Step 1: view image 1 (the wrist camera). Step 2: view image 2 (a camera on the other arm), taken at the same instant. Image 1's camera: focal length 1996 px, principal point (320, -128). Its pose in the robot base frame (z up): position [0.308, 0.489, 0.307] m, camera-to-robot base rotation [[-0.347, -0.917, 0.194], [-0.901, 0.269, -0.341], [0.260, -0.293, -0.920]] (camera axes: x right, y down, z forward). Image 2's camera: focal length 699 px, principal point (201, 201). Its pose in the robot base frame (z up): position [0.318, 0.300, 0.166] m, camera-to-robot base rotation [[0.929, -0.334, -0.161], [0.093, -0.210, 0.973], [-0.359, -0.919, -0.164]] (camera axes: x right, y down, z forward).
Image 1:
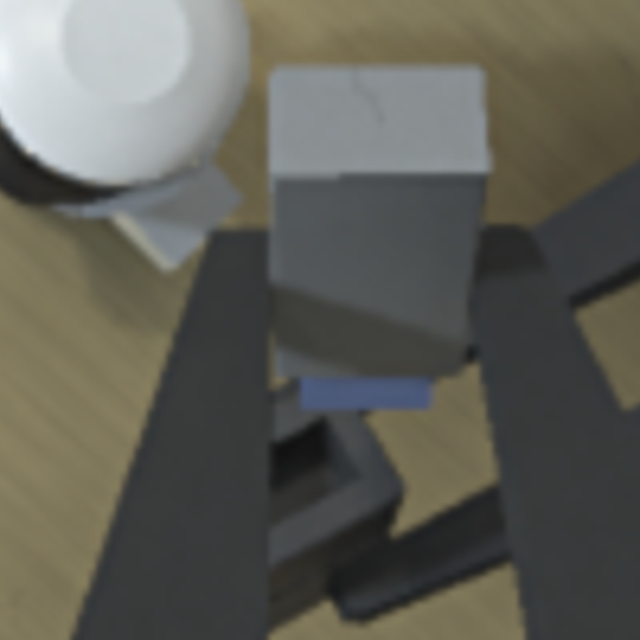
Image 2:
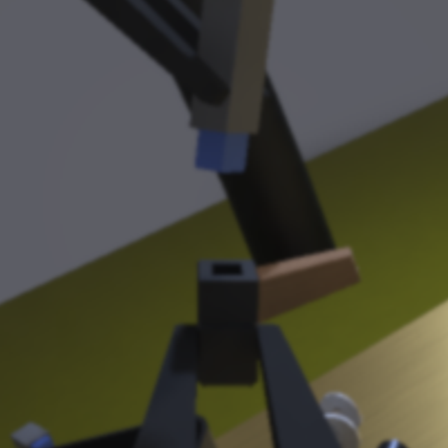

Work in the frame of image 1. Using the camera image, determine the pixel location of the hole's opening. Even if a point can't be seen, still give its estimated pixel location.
(293, 473)
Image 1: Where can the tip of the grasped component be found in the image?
(365, 374)
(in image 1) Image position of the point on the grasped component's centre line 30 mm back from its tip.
(375, 171)
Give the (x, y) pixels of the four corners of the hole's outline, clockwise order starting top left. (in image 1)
(224, 469), (326, 414), (363, 477), (260, 534)
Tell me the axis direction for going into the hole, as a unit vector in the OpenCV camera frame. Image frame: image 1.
[-0.08, 0.59, 0.80]
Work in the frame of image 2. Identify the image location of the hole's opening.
(227, 269)
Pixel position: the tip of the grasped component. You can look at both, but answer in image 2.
(219, 169)
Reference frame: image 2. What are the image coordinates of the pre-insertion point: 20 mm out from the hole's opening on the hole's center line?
(227, 178)
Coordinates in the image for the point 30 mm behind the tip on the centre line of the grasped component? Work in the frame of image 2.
(237, 21)
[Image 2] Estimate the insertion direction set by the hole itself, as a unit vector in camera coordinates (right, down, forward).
[0.00, 0.99, 0.17]
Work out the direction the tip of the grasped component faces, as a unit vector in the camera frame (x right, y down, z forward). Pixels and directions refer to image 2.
[-0.11, 0.98, 0.15]
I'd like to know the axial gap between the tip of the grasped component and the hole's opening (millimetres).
22 mm
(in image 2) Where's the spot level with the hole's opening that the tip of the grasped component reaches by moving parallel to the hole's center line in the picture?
(219, 274)
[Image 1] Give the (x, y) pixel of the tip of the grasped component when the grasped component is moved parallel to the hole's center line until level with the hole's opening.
(340, 470)
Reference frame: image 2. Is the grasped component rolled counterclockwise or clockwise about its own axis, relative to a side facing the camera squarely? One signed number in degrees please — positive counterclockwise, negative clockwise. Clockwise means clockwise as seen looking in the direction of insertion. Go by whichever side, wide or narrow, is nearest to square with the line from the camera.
-27.4
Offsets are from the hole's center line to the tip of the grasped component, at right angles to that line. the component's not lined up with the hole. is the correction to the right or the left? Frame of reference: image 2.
to the right
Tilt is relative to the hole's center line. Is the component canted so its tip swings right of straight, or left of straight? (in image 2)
Left
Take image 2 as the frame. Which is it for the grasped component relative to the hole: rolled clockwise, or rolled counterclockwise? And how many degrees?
Clockwise, 29.7 deg
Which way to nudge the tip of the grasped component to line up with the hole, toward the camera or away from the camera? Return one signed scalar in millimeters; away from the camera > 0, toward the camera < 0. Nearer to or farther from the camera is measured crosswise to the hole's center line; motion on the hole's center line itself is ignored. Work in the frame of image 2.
+4
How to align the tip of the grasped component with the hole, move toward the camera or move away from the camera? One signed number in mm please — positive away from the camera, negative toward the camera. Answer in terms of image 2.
+4
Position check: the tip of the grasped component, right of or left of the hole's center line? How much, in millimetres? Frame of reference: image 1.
Right, 4 mm
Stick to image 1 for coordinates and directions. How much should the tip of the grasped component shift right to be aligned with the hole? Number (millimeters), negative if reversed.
-4
